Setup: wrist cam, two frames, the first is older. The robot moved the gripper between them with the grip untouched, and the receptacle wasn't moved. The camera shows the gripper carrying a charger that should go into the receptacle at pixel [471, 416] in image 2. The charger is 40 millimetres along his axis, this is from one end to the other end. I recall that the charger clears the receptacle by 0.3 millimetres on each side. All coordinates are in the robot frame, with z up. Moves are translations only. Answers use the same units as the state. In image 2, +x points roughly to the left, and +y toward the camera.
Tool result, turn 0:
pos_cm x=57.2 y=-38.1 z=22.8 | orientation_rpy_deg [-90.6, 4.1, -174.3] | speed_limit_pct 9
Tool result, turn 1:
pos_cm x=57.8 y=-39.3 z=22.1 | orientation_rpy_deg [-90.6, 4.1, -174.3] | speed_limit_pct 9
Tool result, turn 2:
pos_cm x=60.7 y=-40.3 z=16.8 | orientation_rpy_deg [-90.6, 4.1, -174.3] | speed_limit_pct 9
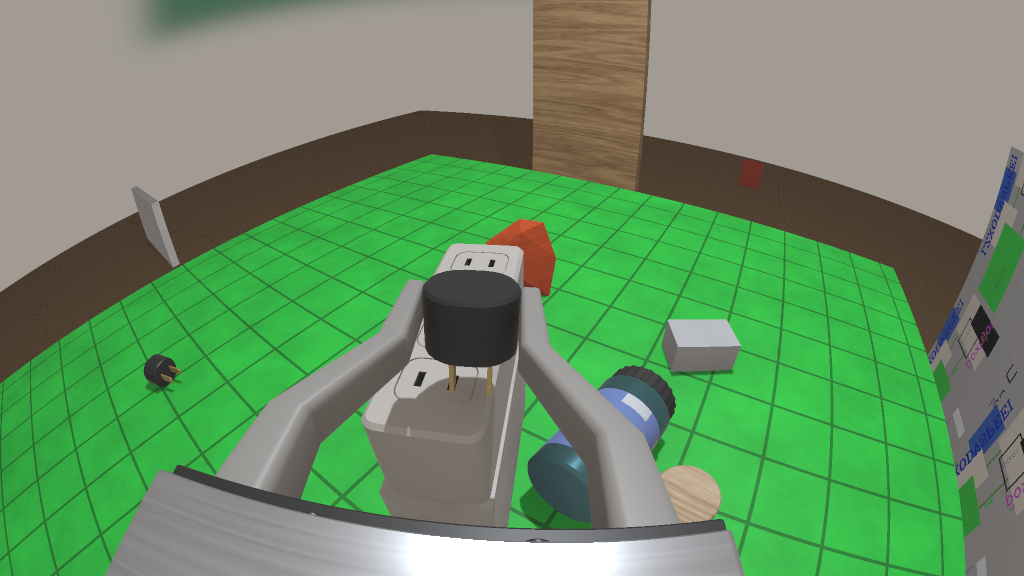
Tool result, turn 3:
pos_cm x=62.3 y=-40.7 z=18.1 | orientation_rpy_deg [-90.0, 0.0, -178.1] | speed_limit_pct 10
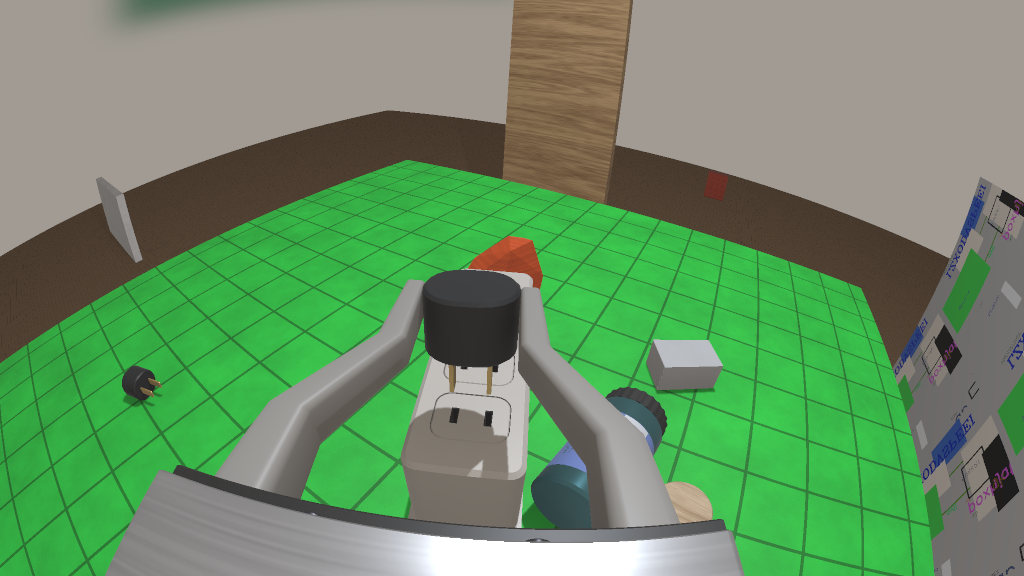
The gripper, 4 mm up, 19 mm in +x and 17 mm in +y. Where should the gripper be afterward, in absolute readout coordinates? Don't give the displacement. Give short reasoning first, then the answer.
Now at x=62.3 y=-40.7 z=18.1
Move by x=1.9 y=1.7 z=0.4
x: 62.3 + 1.9 = 64.2
y: -40.7 + 1.7 = -39.0
z: 18.1 + 0.4 = 18.5
So: x=64.2 y=-39.0 z=18.5

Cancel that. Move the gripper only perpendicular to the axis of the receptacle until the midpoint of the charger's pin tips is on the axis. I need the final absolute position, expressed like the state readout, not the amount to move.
x=62.3 y=-40.7 z=18.1

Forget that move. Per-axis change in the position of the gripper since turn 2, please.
x=1.6 y=-0.4 z=1.3

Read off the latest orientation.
[-90.0, 0.0, -178.1]
